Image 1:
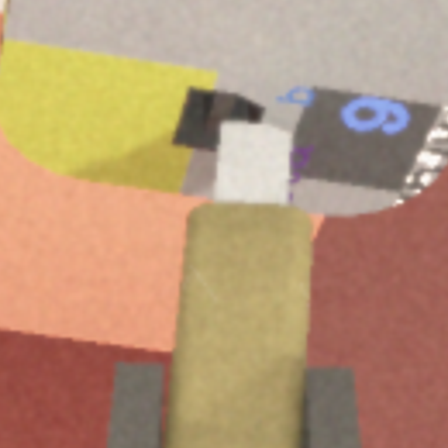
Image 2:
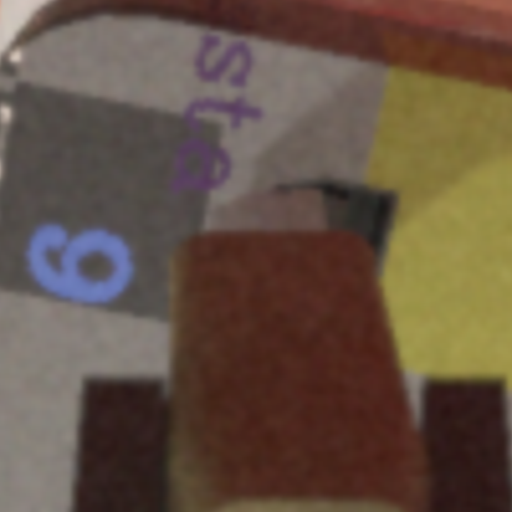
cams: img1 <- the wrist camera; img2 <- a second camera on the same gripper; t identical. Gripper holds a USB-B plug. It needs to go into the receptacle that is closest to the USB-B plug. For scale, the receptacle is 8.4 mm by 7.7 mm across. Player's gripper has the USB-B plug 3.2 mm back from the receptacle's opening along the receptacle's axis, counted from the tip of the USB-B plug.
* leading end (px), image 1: (255, 149)
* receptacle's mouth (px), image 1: (219, 122)
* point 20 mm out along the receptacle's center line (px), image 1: (215, 273)
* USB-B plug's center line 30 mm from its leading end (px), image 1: (238, 373)
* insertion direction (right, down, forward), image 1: [0.06, -0.87, 0.48]
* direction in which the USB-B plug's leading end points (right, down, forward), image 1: [0.11, -0.84, 0.54]
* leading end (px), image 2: (265, 248)
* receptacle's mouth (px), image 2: (323, 245)
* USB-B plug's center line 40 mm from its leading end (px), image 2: (293, 476)
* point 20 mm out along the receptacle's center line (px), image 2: (327, 322)
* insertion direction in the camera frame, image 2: [0.00, -0.28, 0.96]
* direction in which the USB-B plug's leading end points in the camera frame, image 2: [-0.05, -0.34, 0.94]
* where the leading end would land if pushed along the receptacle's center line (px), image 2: (265, 237)
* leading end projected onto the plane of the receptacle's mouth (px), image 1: (255, 126)
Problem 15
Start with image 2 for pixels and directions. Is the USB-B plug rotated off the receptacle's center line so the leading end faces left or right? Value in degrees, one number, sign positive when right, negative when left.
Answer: -2.7
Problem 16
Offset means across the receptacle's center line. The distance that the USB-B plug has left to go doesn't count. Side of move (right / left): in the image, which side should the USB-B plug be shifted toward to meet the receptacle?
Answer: Right
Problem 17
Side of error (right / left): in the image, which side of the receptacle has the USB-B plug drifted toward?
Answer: Left
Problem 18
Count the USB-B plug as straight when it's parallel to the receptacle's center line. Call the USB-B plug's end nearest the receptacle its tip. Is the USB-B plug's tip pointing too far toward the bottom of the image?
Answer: No
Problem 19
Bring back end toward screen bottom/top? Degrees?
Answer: Toward screen top, 3.8°
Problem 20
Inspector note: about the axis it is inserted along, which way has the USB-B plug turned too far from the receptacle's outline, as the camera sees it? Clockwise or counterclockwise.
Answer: counterclockwise
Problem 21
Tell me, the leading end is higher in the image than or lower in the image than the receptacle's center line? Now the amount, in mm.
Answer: higher, 0.6 mm
